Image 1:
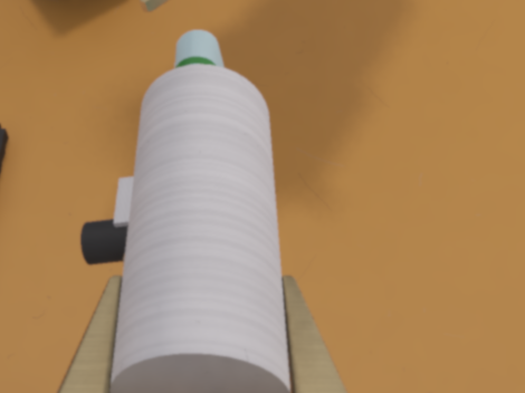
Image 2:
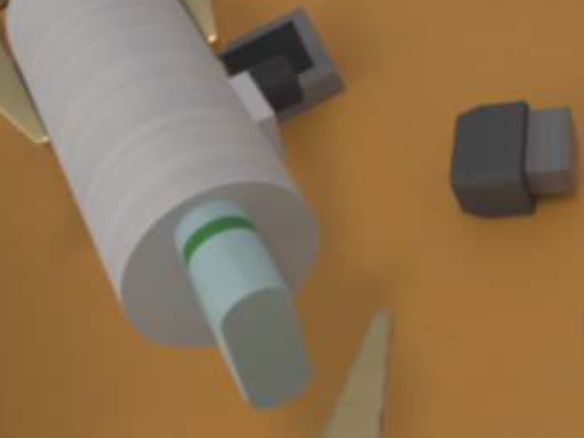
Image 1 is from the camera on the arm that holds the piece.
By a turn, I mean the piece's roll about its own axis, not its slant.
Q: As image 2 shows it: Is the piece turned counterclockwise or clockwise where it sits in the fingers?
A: Clockwise
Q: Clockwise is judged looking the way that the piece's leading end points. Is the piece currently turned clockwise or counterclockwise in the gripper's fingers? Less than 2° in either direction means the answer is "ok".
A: Counterclockwise
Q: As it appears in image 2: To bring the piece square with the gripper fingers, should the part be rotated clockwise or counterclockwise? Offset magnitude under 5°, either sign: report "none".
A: Counterclockwise
